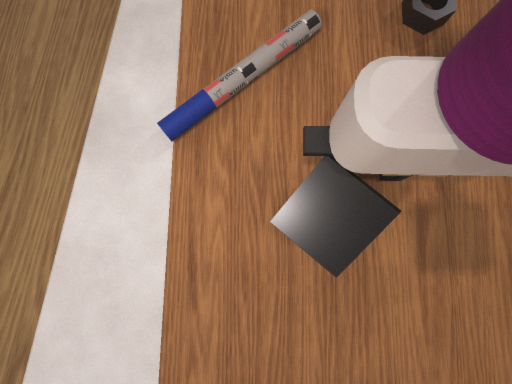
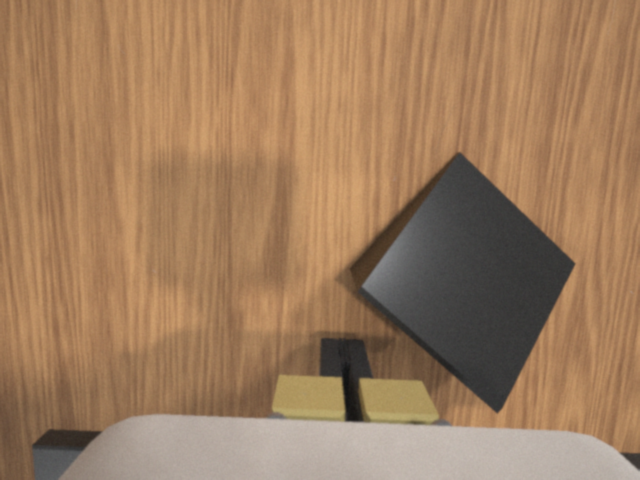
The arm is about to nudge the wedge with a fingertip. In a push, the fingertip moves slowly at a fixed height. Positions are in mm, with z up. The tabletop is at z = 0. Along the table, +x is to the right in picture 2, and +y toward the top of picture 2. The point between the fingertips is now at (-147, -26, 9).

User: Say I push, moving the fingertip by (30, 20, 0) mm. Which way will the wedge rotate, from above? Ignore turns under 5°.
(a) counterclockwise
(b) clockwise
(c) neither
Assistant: c

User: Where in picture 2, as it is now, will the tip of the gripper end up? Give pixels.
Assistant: (429, 310)

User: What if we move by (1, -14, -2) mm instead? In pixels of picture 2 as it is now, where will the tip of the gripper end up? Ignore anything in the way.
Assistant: (343, 398)

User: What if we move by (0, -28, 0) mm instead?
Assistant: (340, 435)

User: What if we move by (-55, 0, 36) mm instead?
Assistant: (134, 433)
